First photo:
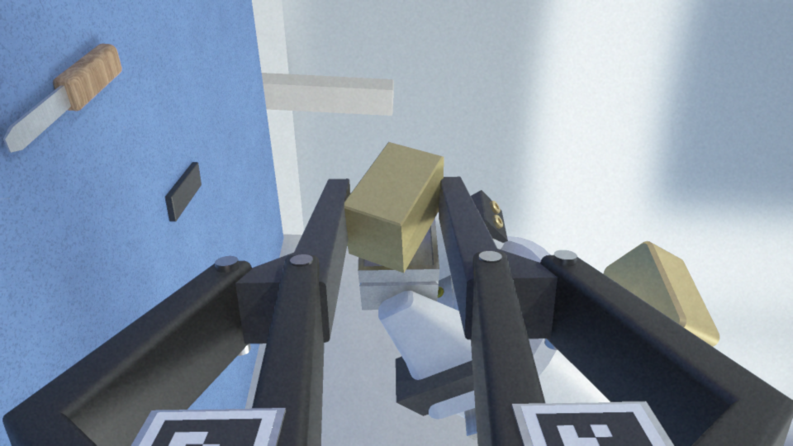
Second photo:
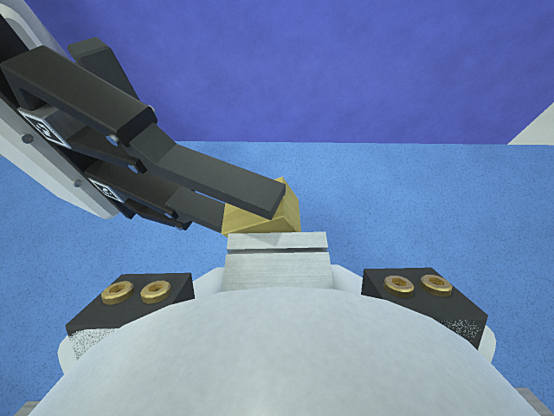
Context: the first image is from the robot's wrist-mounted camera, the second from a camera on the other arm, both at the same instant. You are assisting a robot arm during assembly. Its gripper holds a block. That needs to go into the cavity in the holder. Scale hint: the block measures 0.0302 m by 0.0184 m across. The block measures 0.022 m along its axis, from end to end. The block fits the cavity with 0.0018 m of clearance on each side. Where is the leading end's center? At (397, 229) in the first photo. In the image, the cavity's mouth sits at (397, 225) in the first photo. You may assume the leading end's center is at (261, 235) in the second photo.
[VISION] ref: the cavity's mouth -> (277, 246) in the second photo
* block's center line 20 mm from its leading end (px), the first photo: (394, 183)
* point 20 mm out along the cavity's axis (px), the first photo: (397, 181)
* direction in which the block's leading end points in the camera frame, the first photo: [0.05, 0.67, 0.74]
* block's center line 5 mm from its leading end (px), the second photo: (262, 225)
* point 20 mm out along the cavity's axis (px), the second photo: (276, 207)
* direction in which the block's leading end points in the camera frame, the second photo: [0.02, 0.81, -0.59]
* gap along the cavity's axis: 5.5 mm
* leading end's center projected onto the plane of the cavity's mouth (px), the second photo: (261, 247)
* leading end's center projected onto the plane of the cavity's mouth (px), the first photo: (397, 240)

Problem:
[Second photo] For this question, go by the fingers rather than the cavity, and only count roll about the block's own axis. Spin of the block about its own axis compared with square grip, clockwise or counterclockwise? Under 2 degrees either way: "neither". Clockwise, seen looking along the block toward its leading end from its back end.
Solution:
clockwise

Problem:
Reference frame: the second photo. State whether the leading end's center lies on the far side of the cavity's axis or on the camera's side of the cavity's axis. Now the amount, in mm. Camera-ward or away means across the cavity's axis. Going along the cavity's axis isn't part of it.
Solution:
far side, 0.4 mm

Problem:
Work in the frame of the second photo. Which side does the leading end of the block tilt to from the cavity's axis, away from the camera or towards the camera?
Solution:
towards

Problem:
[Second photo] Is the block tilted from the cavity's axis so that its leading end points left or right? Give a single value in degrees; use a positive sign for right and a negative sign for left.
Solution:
0

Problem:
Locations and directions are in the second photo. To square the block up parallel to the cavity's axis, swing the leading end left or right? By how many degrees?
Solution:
0 degrees

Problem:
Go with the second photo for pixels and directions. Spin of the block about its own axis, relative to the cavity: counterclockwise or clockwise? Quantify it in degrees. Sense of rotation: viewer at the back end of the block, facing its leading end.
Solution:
clockwise, 26 degrees

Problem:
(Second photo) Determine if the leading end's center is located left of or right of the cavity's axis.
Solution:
left

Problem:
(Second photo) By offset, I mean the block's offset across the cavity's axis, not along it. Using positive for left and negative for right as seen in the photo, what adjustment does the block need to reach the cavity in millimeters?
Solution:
-6.7 mm
